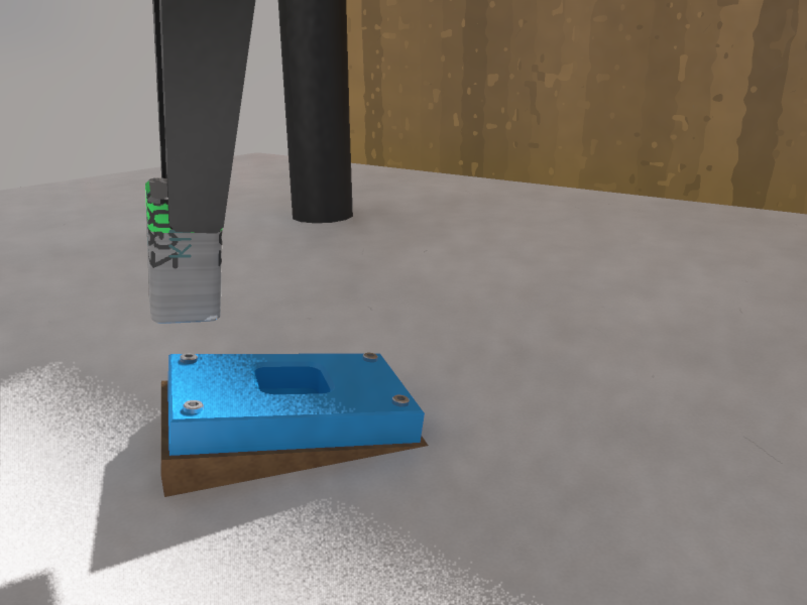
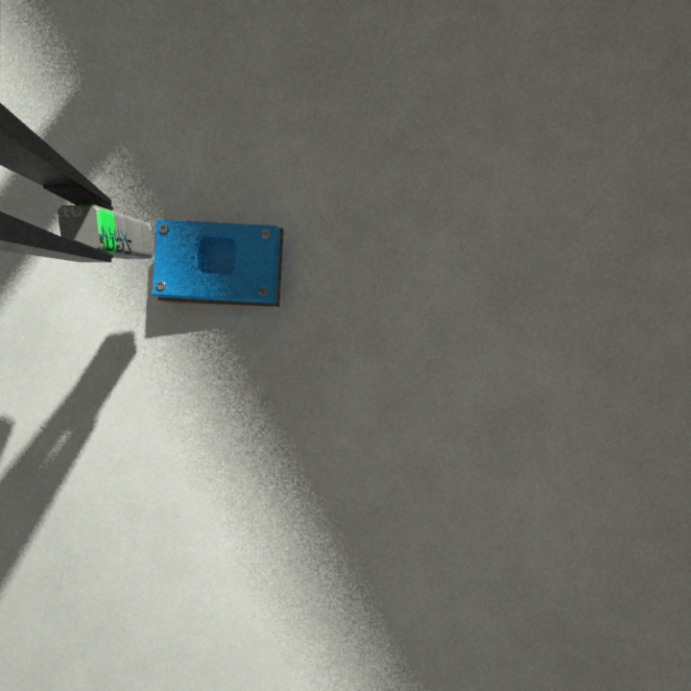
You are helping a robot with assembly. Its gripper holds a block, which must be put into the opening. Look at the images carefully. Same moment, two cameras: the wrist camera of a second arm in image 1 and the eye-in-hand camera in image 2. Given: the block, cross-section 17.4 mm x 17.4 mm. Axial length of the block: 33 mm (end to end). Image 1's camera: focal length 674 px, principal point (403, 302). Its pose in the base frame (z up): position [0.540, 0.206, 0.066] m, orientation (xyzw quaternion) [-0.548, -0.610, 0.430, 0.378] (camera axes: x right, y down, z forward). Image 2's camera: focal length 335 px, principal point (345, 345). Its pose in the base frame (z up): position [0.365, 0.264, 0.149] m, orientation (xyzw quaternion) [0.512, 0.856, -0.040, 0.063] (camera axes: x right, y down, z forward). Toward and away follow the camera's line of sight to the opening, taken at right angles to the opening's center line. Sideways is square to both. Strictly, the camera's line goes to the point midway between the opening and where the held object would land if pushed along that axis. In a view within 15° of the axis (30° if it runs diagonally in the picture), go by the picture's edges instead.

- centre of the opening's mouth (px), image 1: (292, 377)
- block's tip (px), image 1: (184, 308)
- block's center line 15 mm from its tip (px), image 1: (184, 257)
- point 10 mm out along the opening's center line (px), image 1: (295, 345)
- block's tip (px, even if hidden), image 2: (135, 241)
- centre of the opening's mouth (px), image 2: (215, 254)
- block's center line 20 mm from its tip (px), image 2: (104, 233)
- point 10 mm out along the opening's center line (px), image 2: (208, 249)
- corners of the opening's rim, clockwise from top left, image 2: (198, 235), (234, 237), (232, 274), (196, 272)
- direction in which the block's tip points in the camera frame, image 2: [0.05, -0.15, 0.99]
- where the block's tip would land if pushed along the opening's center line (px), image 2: (159, 252)
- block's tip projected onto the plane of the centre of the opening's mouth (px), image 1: (181, 379)
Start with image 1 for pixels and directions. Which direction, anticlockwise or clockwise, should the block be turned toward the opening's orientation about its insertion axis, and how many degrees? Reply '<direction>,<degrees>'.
clockwise,3
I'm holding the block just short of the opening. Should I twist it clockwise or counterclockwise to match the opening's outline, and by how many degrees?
Clockwise, 3 degrees.
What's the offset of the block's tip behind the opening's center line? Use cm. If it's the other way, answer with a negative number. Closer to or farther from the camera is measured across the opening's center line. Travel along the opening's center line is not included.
-0.4
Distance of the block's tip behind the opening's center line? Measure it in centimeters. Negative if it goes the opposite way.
-0.4
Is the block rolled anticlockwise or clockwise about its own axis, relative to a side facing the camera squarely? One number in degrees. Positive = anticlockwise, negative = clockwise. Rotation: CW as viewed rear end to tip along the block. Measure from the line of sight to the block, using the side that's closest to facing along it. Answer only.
4
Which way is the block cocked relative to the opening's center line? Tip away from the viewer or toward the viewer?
away
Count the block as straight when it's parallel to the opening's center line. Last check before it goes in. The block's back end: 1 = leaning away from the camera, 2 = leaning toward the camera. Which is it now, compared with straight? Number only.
2
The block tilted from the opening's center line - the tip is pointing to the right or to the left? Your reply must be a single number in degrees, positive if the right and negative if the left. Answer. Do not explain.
1
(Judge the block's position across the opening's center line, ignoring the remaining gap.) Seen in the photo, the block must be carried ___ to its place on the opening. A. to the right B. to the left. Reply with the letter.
A
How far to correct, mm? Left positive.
-31 mm
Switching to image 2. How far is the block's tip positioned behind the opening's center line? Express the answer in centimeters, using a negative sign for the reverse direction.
2.7
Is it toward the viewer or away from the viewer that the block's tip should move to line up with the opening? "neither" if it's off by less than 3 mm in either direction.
toward
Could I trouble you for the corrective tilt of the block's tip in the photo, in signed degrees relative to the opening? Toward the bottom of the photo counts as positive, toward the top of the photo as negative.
+9°
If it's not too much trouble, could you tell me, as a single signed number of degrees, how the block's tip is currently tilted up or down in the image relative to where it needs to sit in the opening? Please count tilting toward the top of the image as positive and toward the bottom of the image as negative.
+9°
